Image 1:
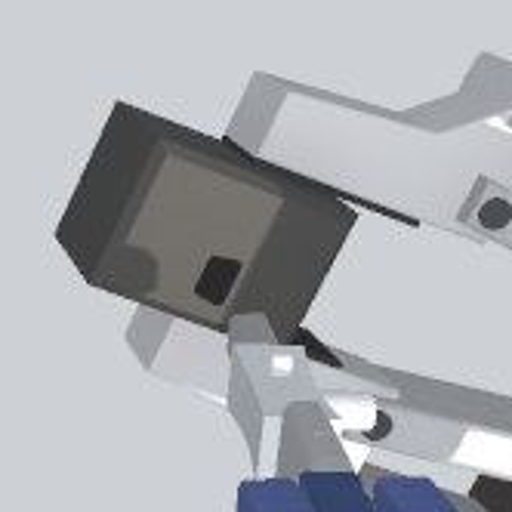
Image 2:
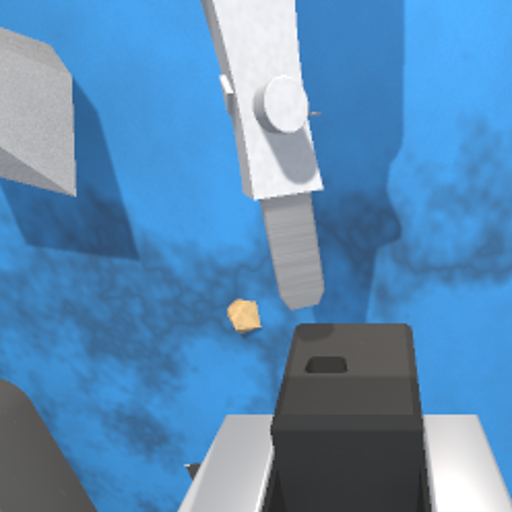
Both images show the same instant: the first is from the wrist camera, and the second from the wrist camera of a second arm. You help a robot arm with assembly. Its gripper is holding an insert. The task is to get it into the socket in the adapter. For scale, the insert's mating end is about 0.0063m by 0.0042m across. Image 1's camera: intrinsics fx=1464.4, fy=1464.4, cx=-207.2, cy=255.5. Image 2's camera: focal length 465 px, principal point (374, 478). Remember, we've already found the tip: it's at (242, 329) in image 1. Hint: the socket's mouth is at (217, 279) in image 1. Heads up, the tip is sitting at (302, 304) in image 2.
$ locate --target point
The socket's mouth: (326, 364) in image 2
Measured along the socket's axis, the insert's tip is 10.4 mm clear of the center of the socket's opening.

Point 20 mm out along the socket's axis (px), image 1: (271, 337)
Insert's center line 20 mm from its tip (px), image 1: (275, 401)
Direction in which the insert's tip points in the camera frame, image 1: [0.10, -0.36, 0.93]
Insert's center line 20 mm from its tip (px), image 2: (270, 127)
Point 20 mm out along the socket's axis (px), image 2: (315, 227)
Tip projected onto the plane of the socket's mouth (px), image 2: (309, 368)
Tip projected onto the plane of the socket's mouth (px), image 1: (215, 299)
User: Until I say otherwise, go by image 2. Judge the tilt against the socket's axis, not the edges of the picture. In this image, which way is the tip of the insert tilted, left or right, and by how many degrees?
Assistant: Right, 4 degrees
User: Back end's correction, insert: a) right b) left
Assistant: a
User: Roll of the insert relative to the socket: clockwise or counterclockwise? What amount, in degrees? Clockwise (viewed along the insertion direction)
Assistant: 22 deg counterclockwise
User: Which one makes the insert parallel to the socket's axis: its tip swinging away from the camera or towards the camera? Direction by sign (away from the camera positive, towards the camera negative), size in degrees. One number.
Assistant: +8
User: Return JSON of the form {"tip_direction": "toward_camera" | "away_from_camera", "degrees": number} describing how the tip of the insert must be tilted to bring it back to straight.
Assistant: {"tip_direction": "away_from_camera", "degrees": 8}
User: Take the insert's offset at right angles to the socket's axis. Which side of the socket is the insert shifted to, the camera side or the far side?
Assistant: The camera side, 0.7 mm.
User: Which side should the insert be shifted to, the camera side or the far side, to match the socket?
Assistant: The far side, 0.7 mm.
